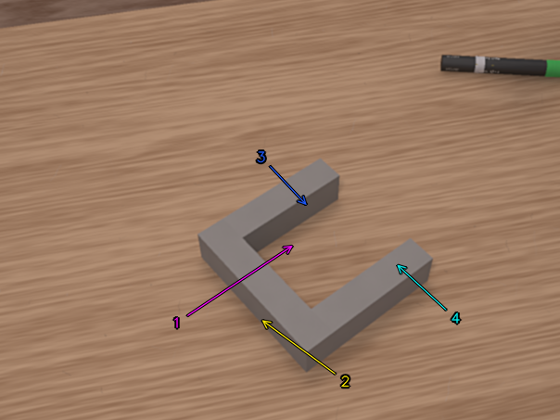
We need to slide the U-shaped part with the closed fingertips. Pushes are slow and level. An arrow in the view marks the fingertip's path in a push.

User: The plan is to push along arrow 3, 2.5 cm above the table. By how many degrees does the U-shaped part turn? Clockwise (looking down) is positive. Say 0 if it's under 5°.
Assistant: 9
